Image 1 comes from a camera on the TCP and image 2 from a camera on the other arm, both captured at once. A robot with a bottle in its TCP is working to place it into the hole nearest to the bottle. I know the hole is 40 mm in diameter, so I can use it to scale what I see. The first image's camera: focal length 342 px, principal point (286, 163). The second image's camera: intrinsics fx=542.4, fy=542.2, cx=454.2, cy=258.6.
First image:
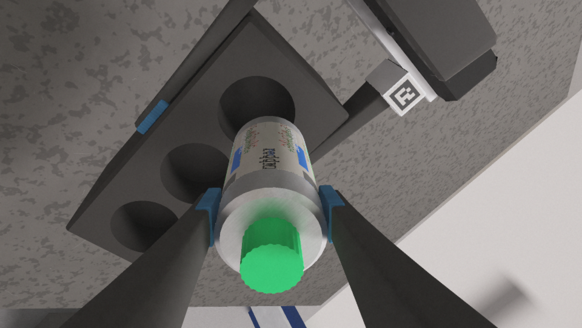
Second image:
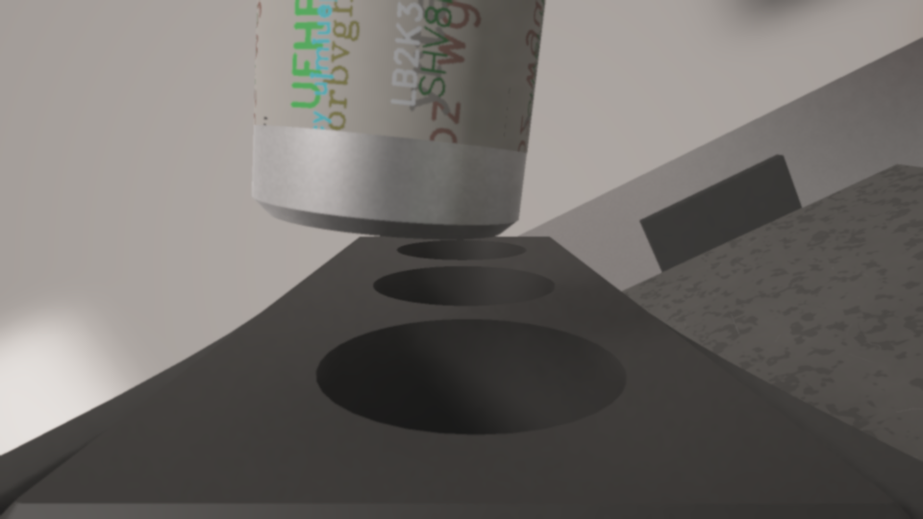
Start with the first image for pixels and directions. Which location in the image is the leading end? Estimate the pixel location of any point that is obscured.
(269, 149)
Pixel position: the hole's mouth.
(256, 114)
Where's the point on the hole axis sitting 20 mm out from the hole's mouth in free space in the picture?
(258, 130)
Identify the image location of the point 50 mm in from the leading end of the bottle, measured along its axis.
(270, 205)
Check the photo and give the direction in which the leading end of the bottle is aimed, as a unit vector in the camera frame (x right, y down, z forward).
[-0.05, -0.43, 0.90]
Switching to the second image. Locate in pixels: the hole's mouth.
(470, 361)
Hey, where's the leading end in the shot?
(388, 219)
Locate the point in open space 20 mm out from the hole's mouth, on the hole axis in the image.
(470, 211)
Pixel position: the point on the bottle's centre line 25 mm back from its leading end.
(403, 24)
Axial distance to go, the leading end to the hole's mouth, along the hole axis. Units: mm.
18 mm
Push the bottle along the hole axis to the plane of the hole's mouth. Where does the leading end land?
(391, 350)
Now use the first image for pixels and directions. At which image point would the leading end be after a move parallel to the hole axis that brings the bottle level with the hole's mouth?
(266, 133)
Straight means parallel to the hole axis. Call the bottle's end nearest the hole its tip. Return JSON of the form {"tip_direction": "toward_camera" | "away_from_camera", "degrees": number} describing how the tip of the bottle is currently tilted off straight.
{"tip_direction": "away_from_camera", "degrees": 5}
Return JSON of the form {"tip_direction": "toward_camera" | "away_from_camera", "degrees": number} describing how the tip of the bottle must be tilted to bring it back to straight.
{"tip_direction": "toward_camera", "degrees": 5}
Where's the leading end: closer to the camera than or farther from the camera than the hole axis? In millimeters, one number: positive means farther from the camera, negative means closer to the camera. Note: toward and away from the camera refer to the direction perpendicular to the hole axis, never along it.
11
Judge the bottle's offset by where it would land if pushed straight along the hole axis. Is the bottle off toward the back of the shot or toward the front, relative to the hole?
Toward the back
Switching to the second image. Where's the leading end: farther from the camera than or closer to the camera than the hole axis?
farther
